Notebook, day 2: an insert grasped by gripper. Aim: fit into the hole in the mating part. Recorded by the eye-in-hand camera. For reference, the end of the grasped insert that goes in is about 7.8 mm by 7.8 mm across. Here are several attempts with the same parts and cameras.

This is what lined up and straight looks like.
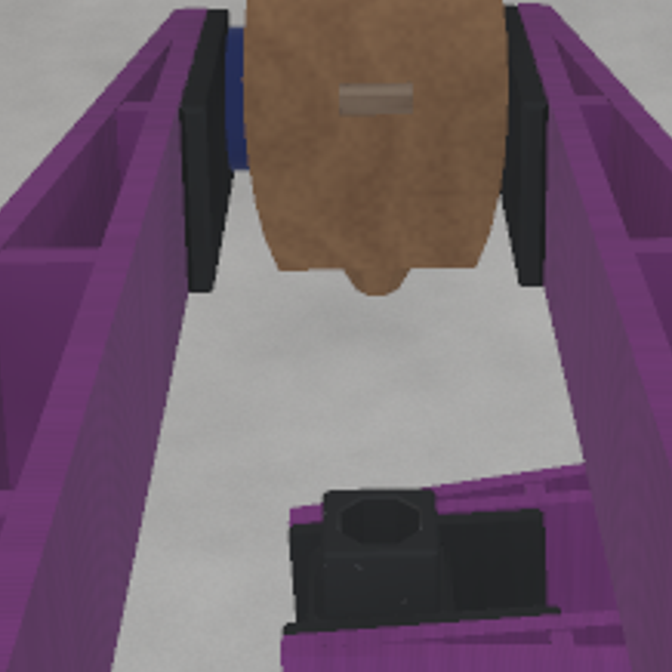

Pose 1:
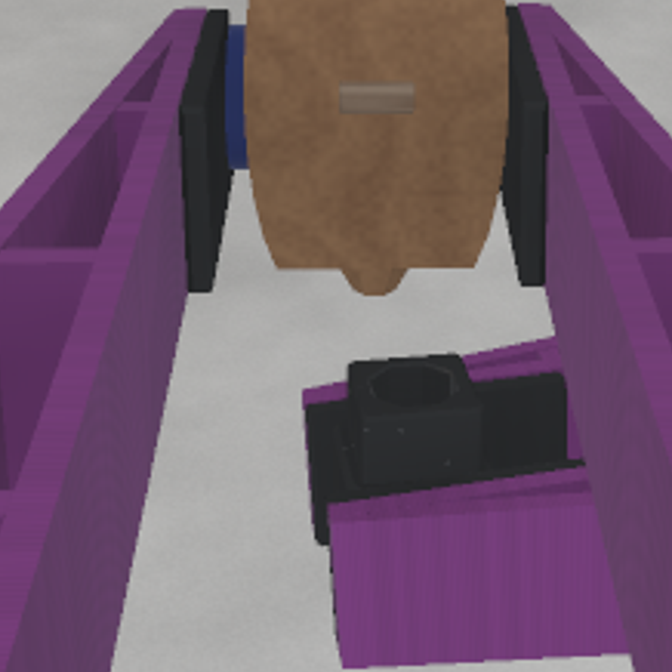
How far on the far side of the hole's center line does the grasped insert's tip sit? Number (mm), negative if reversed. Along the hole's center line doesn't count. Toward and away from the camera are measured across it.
1.0

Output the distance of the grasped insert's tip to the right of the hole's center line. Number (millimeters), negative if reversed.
-3.8

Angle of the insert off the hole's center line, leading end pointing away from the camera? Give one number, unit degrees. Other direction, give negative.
0
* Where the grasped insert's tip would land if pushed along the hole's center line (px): [374, 378]

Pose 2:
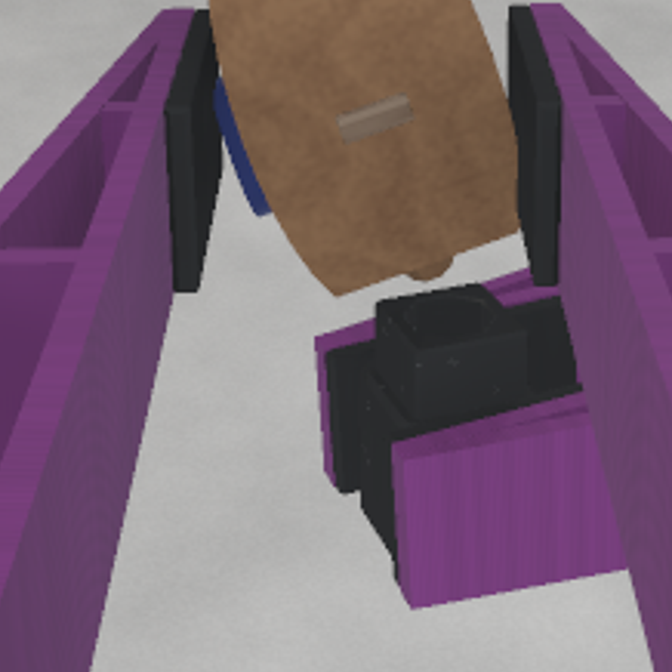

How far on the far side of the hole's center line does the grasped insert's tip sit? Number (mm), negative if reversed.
4.0

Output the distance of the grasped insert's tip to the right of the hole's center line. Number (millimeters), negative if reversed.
-1.9

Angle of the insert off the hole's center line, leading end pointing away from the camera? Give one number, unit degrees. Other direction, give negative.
8
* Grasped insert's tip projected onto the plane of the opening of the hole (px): [430, 296]

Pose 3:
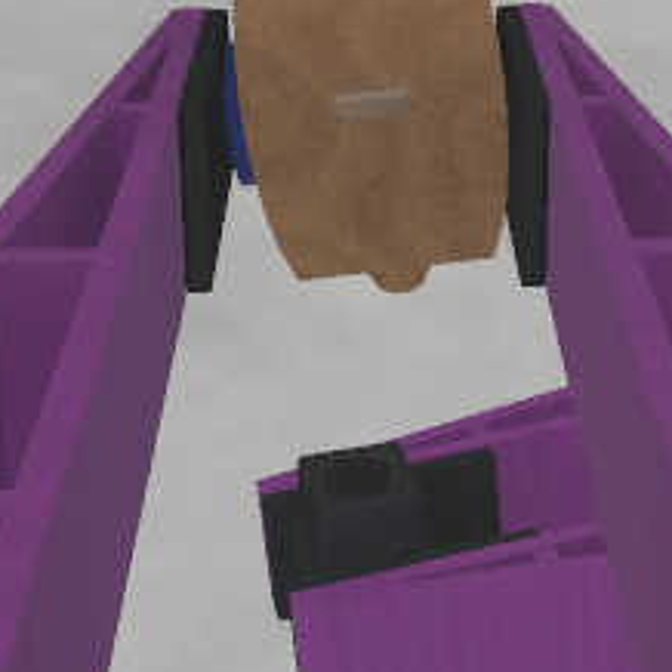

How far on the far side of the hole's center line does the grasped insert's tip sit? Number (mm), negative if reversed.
-11.5

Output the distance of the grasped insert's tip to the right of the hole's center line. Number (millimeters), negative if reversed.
5.3

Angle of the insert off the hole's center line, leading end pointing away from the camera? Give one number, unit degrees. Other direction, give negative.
1
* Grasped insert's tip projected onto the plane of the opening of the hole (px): [411, 533]

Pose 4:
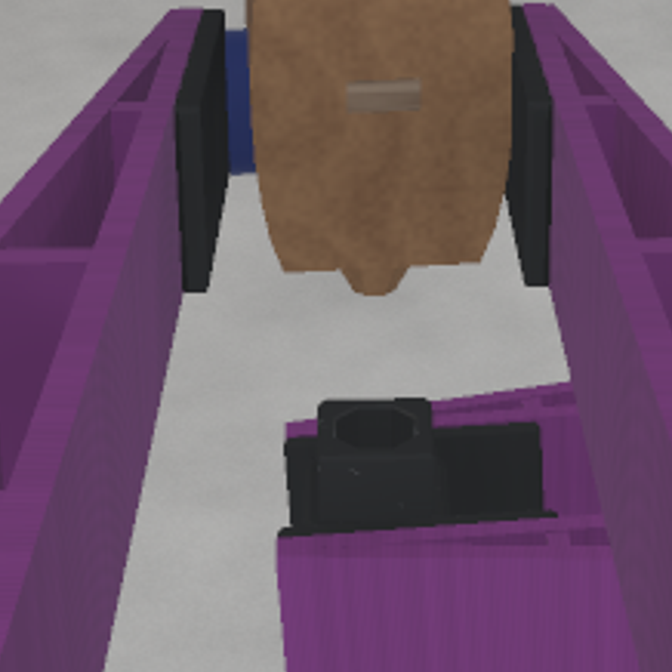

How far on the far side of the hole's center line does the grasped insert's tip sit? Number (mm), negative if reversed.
-2.7

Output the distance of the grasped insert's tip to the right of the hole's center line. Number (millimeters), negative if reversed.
0.0

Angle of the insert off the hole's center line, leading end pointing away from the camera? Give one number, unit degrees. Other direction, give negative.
0
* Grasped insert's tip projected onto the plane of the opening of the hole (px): [375, 439]

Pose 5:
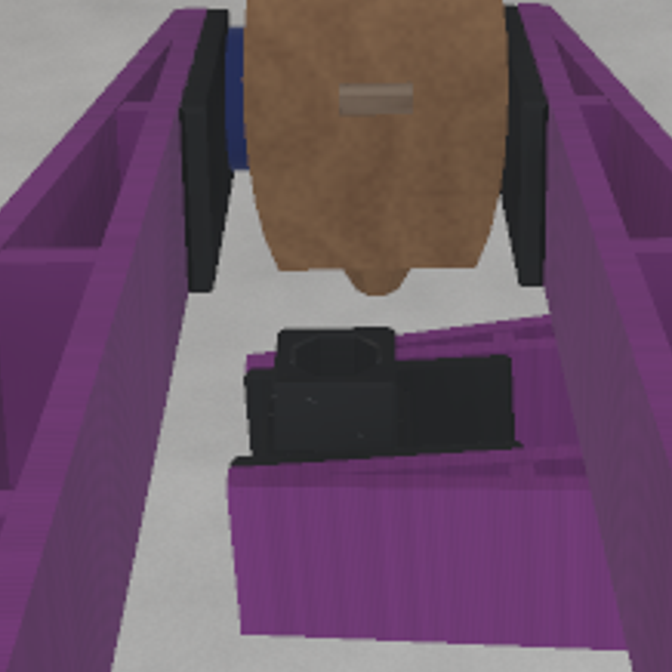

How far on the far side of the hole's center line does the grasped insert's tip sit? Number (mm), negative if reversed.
1.9

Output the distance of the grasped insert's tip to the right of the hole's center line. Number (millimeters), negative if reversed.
4.1

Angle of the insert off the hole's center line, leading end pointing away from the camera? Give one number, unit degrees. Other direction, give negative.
0
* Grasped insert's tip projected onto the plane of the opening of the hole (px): [377, 343]

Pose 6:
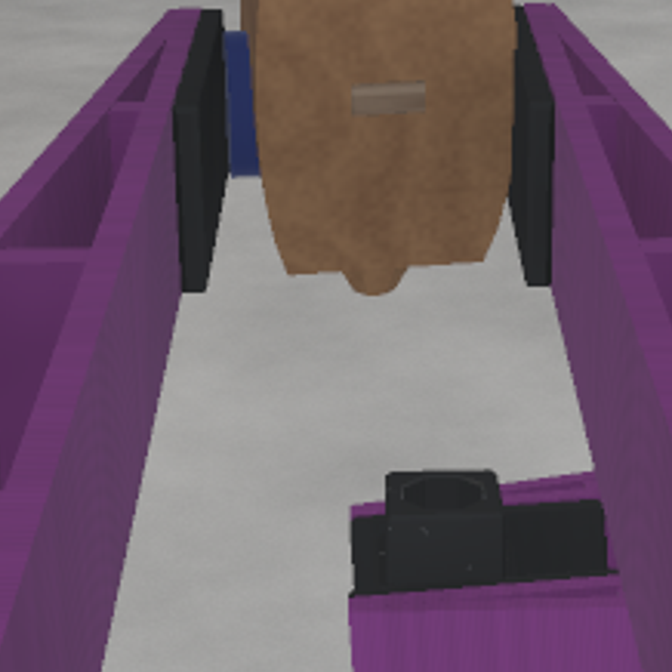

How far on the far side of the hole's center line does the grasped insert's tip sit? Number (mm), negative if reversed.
-5.7

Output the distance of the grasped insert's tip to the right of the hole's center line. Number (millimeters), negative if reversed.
-6.7

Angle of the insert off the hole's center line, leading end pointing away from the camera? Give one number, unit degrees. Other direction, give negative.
10
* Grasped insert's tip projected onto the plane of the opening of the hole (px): [377, 515]
